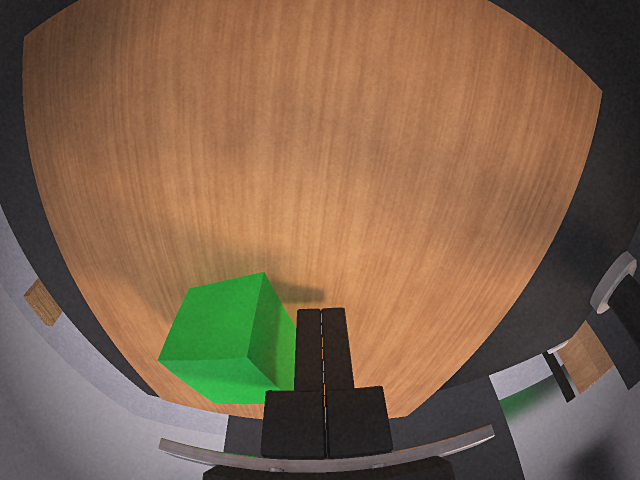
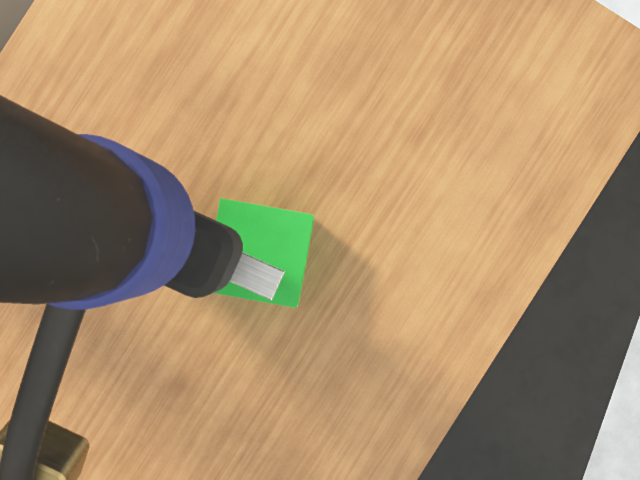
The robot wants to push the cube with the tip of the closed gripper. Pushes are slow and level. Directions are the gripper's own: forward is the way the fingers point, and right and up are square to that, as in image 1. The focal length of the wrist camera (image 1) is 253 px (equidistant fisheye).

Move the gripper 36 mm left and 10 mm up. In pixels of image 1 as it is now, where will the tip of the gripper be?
(253, 302)

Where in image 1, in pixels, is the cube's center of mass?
(235, 344)

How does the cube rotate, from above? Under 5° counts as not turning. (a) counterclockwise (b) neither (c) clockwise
a

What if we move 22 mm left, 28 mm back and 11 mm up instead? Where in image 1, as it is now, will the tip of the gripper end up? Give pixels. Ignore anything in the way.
(272, 345)

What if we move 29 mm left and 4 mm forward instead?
(269, 308)

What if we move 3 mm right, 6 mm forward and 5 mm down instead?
(326, 310)
